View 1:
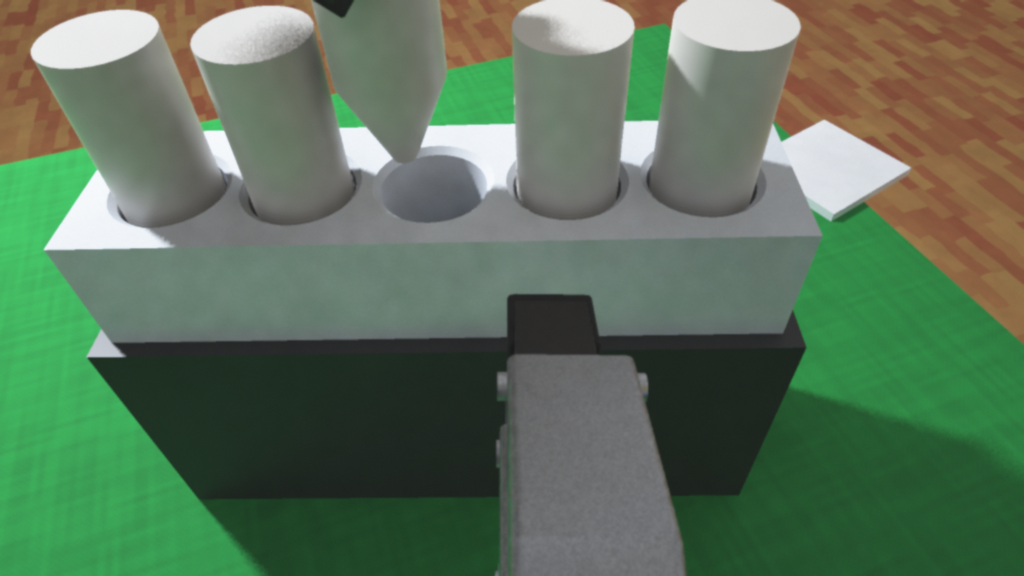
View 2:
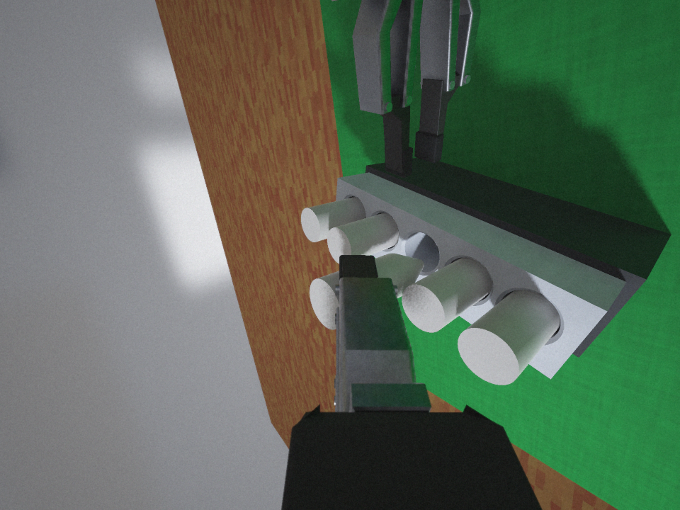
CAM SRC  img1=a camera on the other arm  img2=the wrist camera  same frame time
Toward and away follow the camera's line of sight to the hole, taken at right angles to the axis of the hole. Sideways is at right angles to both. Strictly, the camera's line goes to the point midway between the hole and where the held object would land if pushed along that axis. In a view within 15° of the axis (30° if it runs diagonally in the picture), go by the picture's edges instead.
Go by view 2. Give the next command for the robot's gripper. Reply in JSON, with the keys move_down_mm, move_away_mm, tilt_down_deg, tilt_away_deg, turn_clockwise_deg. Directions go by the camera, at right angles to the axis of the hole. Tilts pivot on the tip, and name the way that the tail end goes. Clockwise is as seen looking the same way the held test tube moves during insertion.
{"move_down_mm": -7.1, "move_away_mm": 2.8, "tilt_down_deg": 2, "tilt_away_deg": 2, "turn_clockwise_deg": 0}
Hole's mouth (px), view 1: (433, 181)
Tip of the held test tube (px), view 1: (405, 154)
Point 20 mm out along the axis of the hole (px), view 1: (424, 122)
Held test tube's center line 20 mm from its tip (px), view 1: (393, 94)
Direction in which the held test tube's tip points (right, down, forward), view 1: [0.03, 0.65, 0.76]
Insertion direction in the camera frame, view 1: [0.03, 0.69, 0.73]
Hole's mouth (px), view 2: (419, 253)
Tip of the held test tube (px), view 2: (419, 264)
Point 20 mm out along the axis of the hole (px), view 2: (401, 261)
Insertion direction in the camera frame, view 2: [0.78, -0.29, 0.55]
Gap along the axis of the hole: 7.8 mm
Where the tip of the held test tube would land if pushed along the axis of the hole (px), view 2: (426, 260)
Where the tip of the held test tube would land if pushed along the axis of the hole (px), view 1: (408, 177)
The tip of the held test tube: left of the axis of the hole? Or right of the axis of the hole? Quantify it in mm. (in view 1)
6.7 mm left
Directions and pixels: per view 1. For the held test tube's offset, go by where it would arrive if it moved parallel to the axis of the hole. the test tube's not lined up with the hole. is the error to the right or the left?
to the left
